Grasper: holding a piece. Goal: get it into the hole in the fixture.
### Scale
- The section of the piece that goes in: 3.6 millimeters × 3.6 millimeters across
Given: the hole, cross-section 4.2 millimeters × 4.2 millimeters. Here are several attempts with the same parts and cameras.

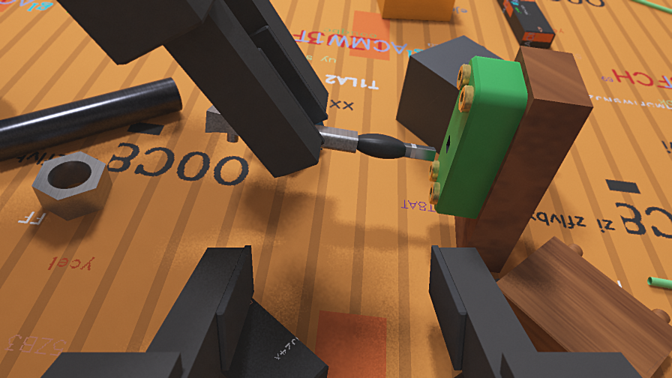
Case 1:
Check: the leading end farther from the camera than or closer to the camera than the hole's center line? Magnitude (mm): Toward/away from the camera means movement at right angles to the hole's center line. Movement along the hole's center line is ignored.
Farther, 3.2 mm

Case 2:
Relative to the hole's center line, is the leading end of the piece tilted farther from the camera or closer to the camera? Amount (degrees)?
Farther, 4°

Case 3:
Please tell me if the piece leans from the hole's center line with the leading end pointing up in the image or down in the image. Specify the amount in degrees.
Down, 1°

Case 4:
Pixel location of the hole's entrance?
(448, 144)

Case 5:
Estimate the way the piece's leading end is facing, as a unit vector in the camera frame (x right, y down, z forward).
[0.99, 0.15, 0.06]

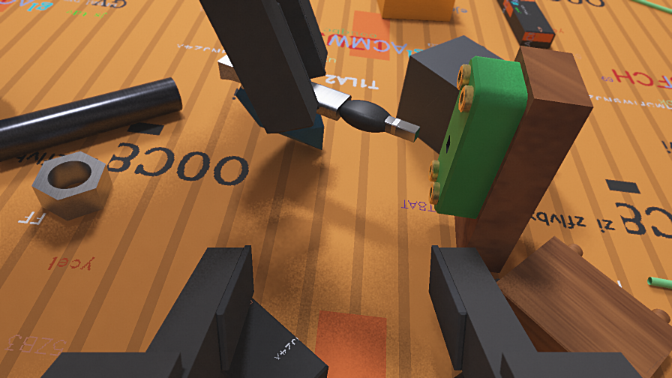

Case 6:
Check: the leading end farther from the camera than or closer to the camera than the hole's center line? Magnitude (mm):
Closer, 5.3 mm

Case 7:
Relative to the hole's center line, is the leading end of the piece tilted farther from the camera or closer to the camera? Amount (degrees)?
Closer, 20°

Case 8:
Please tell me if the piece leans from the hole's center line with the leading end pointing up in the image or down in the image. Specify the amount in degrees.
Down, 11°

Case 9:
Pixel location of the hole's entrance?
(448, 144)

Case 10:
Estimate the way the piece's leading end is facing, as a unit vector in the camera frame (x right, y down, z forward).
[0.87, 0.37, -0.32]

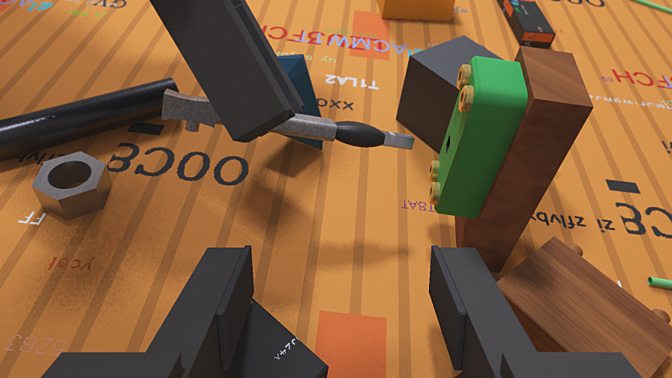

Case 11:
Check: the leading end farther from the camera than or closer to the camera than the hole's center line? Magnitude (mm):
Closer, 3.3 mm

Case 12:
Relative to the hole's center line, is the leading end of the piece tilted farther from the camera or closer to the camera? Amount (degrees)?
Farther, 16°

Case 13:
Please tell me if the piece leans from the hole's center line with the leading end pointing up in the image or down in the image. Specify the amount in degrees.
0°

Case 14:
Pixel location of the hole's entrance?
(448, 144)

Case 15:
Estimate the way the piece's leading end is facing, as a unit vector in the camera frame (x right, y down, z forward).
[0.95, 0.12, 0.27]

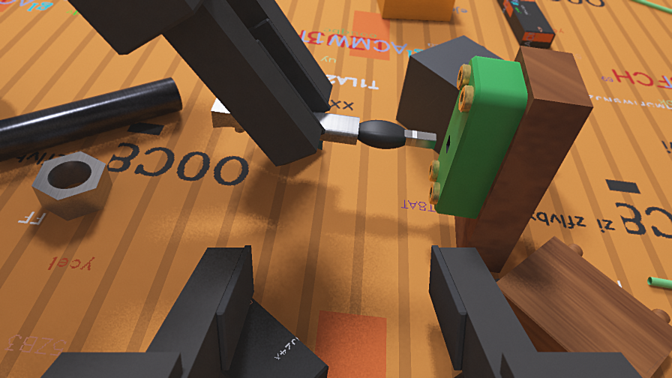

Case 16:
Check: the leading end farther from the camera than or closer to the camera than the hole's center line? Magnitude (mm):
Farther, 6.0 mm

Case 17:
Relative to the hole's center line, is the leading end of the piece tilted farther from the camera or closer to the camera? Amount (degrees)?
Farther, 1°

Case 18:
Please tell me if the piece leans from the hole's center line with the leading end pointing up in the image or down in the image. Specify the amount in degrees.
Up, 1°

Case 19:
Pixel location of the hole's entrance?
(448, 144)

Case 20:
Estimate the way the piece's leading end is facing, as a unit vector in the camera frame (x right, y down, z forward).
[0.99, 0.13, 0.01]

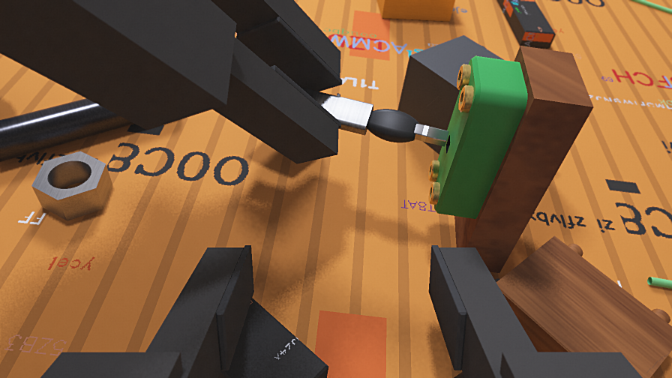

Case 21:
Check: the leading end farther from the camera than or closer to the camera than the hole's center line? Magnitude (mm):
Farther, 0.4 mm

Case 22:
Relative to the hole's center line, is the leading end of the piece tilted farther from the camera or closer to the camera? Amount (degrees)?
Closer, 9°

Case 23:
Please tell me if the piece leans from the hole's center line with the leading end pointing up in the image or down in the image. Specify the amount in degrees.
Down, 5°

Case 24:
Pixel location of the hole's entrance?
(448, 144)

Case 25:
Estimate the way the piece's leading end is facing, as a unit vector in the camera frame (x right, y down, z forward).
[0.95, 0.26, -0.15]

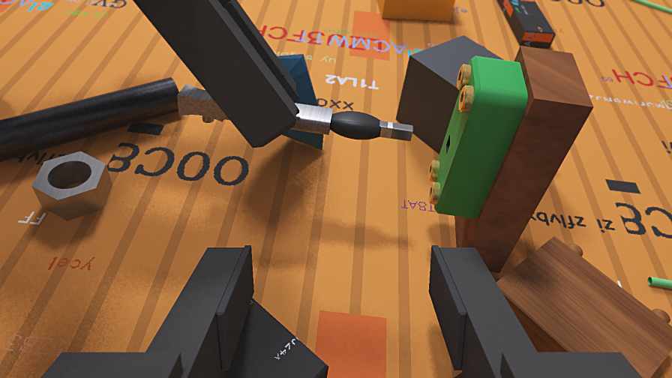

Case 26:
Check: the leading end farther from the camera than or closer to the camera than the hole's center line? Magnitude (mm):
Closer, 1.3 mm

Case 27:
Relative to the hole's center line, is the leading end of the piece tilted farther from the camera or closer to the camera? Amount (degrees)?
0°

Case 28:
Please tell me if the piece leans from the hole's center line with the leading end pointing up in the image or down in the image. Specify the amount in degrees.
0°

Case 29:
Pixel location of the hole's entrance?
(448, 144)

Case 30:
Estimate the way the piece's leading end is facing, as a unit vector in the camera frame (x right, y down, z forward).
[0.99, 0.15, -0.01]

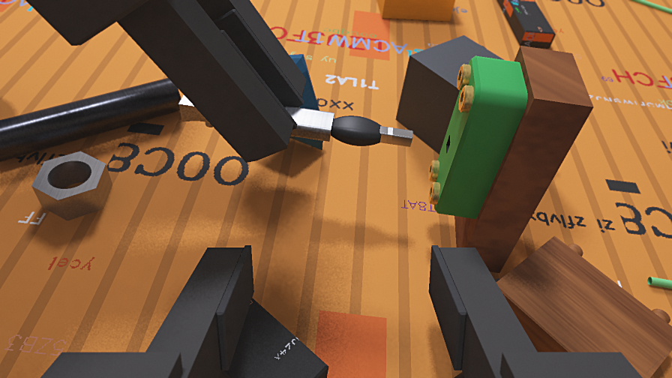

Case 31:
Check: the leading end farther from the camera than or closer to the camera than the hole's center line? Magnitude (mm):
0.0 mm

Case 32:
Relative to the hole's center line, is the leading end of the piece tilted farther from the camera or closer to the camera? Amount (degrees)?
0°

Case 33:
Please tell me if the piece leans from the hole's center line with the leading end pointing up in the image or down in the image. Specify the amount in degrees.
0°

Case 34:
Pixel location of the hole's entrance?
(448, 144)

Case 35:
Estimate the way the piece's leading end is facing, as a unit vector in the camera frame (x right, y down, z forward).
[0.99, 0.15, -0.01]

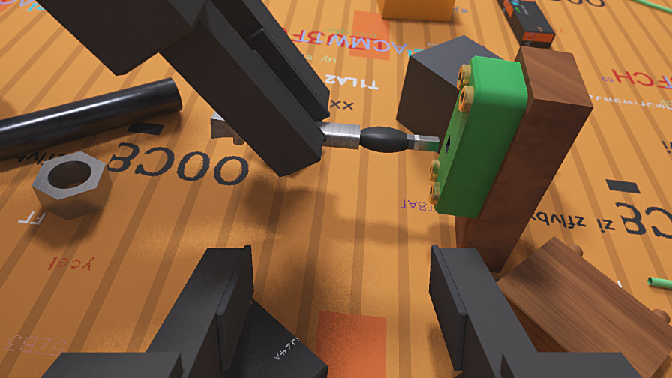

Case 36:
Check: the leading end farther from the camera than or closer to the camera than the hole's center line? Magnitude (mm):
Farther, 3.6 mm

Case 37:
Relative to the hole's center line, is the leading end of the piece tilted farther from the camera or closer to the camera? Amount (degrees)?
Farther, 1°

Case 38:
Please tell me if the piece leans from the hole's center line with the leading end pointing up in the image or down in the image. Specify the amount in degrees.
Up, 3°

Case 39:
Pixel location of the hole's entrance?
(448, 144)

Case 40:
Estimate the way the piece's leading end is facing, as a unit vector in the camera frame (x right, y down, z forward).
[1.00, 0.09, 0.00]
